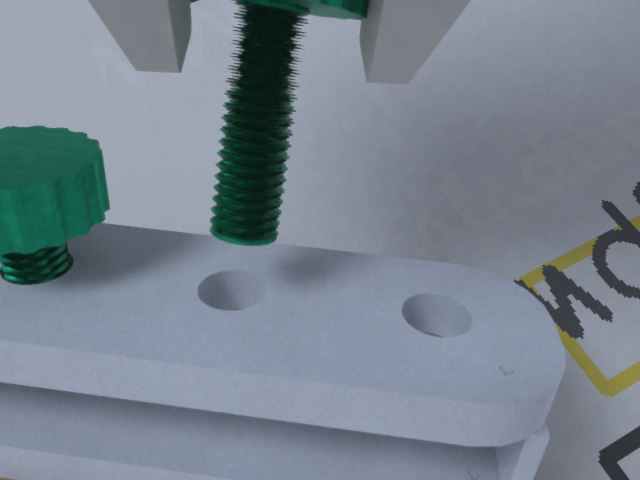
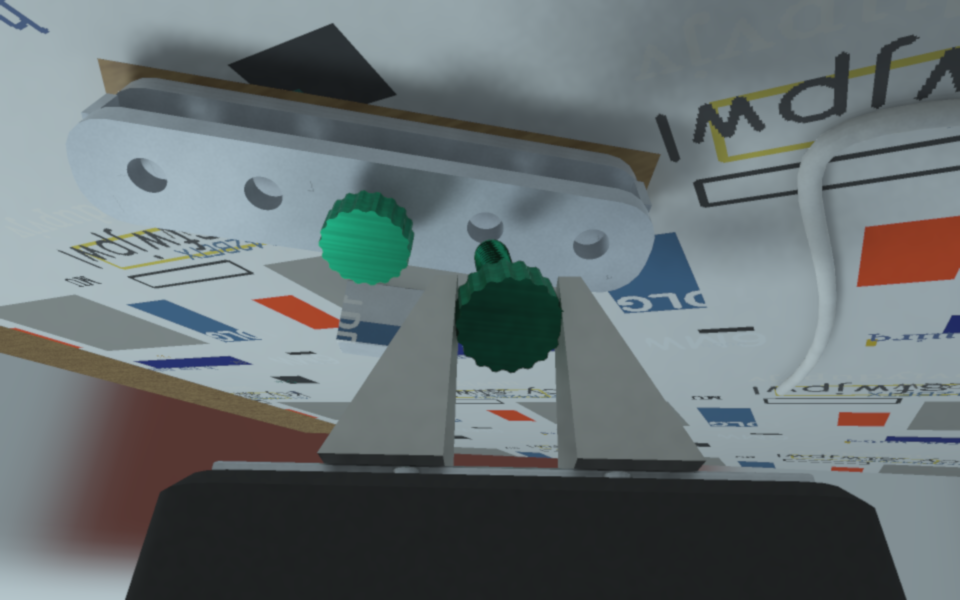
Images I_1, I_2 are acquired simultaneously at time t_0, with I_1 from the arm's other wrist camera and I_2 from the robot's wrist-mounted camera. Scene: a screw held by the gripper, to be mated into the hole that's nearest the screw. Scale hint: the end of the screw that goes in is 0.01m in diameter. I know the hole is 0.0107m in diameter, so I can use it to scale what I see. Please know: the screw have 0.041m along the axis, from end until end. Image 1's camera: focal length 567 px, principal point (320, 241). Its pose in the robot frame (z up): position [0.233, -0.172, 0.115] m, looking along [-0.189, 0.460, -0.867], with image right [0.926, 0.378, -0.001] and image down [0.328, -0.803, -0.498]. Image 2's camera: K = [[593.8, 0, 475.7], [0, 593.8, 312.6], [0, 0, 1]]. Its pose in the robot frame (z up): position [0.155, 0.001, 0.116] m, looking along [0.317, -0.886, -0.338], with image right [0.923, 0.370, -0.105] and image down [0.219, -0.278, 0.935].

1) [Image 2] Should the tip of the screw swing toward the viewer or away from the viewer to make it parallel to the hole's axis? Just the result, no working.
Toward
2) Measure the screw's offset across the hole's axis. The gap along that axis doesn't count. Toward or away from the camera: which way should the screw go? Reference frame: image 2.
Toward the camera
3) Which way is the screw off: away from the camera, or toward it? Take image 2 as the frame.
away
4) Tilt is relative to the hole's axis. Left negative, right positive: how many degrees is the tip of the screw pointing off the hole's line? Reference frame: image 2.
-6°
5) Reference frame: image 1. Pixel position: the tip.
(243, 235)
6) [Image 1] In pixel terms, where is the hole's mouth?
(232, 289)
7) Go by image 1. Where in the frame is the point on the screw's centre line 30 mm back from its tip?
(271, 12)
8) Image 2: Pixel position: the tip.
(491, 255)
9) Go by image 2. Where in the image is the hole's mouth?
(485, 228)
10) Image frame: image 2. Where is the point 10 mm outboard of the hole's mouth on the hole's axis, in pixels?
(484, 248)
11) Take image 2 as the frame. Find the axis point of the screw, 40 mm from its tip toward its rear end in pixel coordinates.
(510, 325)
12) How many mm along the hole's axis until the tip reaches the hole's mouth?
11 mm
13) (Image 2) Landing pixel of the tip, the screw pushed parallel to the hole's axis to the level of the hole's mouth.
(491, 233)
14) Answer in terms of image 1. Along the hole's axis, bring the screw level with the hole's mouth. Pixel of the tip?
(243, 296)
